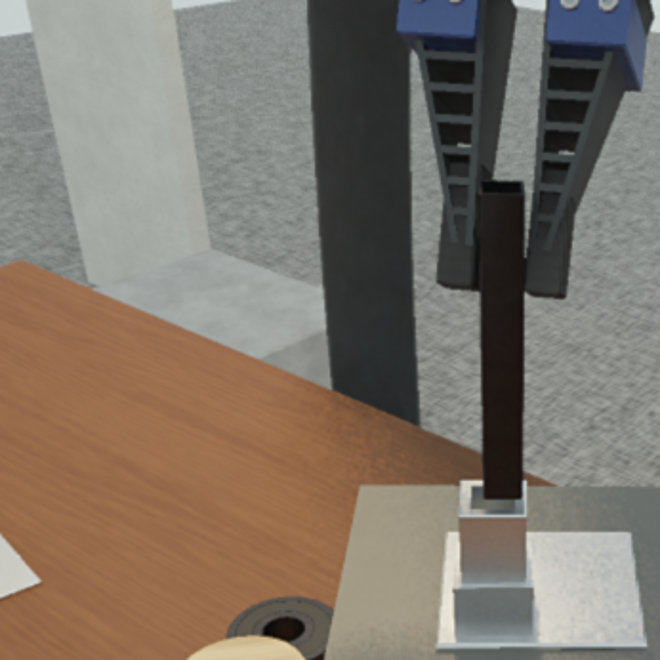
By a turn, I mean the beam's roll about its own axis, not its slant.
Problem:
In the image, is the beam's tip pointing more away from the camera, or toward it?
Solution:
away
